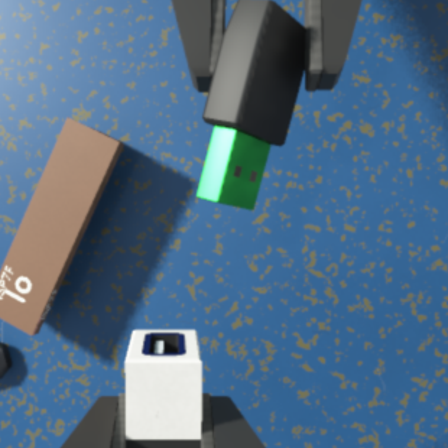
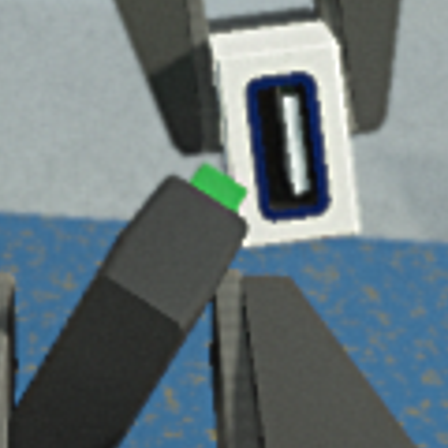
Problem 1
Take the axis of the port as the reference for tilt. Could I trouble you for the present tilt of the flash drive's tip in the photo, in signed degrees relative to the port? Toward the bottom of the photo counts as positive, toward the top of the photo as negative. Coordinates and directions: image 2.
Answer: -2°
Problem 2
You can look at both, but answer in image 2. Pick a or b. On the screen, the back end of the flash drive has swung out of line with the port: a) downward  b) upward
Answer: a
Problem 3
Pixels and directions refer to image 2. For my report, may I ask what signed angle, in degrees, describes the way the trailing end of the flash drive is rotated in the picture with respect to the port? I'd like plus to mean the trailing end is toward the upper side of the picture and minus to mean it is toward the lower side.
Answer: -2°
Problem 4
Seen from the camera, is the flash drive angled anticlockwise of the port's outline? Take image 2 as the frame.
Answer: No
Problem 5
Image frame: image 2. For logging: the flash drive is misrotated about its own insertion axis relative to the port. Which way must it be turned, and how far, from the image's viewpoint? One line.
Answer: counterclockwise 37 degrees
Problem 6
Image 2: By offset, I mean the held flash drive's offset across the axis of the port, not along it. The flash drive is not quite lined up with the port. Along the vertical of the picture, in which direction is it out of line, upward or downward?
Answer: Downward
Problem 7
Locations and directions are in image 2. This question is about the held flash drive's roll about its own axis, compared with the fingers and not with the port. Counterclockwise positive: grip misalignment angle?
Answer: -30°
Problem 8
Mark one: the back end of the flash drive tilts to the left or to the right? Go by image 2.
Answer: left
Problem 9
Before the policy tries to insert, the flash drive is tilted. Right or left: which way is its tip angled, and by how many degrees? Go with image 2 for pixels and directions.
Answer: Right, 14 degrees
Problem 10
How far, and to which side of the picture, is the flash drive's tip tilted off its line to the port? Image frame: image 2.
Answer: 14° to the right
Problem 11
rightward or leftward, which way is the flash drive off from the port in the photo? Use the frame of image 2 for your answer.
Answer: leftward
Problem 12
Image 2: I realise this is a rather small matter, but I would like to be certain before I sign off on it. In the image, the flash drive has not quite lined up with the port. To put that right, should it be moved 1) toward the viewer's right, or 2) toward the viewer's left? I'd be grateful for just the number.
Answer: 1
